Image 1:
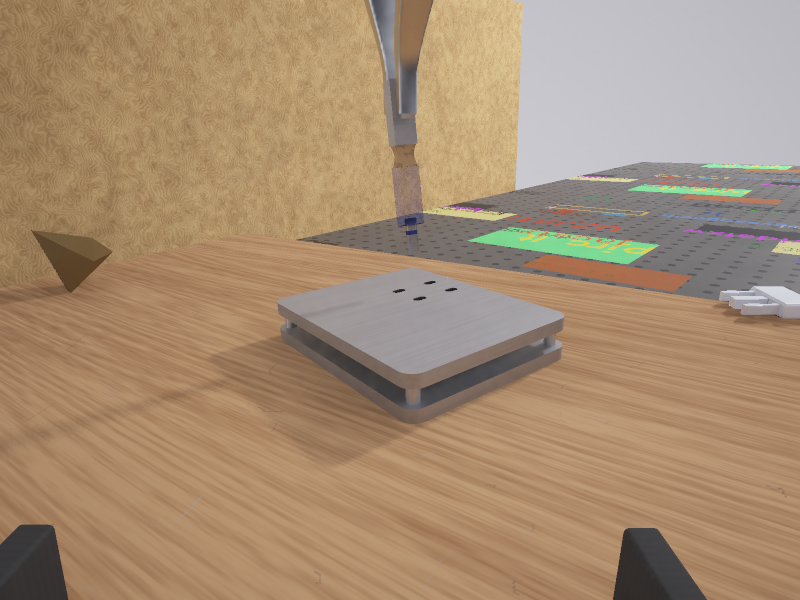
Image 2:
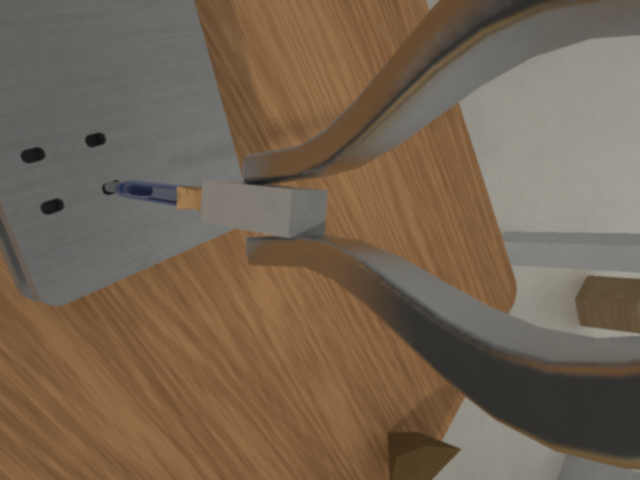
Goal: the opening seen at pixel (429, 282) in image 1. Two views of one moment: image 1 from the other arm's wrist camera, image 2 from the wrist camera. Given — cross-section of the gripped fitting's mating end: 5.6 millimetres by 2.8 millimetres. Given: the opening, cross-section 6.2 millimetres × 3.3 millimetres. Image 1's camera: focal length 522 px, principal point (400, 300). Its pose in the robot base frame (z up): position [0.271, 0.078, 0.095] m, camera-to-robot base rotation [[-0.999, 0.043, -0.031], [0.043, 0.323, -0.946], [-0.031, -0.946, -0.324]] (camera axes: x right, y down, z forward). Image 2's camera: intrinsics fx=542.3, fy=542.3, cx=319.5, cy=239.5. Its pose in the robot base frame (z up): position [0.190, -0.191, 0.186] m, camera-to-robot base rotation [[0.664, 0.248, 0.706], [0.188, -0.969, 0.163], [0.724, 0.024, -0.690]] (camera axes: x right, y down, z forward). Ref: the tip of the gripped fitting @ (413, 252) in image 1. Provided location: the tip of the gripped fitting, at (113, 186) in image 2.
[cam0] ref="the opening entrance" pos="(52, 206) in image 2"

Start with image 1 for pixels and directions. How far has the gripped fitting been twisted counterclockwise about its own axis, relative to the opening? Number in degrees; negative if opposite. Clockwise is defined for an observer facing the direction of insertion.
-18
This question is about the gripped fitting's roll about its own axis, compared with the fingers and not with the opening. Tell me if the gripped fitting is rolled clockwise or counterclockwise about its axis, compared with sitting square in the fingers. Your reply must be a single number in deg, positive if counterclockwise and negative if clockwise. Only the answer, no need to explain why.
0
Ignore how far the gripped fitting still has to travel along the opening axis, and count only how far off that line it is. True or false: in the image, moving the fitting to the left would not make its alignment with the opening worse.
False
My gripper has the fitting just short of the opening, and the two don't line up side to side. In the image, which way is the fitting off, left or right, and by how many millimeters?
Left, 7.7 mm
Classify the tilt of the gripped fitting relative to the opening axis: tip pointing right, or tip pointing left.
Right
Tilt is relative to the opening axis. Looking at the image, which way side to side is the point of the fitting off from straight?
Right
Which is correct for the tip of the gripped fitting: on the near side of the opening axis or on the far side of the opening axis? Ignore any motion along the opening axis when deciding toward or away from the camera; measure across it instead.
Near side
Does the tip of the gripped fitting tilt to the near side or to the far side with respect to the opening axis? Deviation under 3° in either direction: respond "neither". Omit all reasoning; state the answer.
Near side
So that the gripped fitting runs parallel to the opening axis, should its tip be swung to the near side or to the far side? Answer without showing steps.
Far side
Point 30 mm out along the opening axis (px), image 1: (429, 222)
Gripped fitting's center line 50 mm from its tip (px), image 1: (402, 141)
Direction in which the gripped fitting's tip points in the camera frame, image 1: [0.10, 0.97, 0.23]
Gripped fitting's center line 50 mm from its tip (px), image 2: (224, 201)
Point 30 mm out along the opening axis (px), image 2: (97, 204)
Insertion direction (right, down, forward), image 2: [-0.72, -0.02, 0.69]
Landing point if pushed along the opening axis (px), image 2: (87, 189)
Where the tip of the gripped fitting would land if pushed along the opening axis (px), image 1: (414, 288)
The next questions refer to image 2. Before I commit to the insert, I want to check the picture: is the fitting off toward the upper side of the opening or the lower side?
It's off toward the upper side in the picture.
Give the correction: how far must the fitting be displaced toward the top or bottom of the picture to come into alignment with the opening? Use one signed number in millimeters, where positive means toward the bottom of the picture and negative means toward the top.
+4.4 mm
